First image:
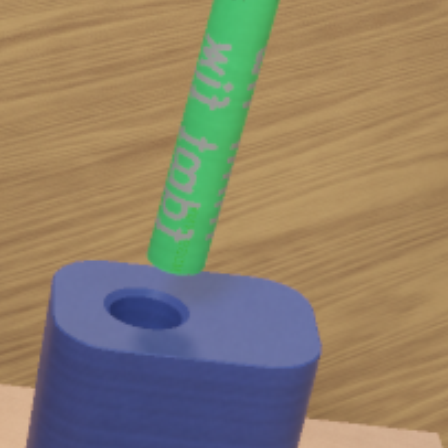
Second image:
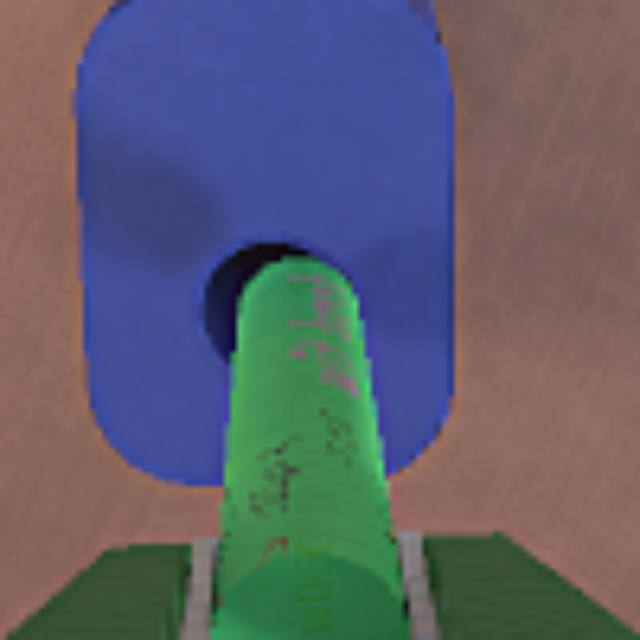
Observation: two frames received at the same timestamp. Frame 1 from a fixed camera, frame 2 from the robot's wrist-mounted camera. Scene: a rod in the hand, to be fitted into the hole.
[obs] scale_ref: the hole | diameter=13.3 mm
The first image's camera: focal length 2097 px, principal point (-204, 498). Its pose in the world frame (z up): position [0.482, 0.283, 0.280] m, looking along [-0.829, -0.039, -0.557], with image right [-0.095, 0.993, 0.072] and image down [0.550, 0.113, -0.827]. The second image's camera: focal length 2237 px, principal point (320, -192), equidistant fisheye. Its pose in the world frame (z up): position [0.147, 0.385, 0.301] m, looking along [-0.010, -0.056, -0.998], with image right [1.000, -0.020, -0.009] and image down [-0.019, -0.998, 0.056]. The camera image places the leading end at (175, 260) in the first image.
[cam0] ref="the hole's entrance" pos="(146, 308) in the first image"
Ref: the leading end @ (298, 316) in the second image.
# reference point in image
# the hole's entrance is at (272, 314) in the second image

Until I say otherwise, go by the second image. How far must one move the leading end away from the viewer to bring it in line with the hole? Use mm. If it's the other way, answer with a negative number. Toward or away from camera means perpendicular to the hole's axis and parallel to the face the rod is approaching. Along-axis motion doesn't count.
+3

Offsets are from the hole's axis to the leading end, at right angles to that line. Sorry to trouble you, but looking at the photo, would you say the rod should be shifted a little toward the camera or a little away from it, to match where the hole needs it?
away

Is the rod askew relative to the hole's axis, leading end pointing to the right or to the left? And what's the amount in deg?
1.2 degrees left

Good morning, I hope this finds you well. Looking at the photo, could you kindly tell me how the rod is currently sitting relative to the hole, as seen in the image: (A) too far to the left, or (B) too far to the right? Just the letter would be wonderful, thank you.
B

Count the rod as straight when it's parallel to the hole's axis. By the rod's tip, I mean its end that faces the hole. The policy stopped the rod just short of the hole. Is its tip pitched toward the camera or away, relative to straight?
Its tip is pitched away from the camera.

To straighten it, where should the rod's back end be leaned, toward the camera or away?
It should be leaned away from the camera.
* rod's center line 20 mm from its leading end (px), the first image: (203, 159)
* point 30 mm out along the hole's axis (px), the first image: (175, 157)
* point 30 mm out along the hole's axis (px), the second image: (261, 418)
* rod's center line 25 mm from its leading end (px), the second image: (301, 387)
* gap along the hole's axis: 12 mm
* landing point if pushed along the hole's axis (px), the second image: (300, 281)
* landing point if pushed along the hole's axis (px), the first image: (164, 317)

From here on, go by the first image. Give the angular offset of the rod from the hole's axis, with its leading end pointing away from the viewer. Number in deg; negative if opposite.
+1.1

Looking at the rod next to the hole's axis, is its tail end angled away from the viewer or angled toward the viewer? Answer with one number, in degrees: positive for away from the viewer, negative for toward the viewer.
-1.1
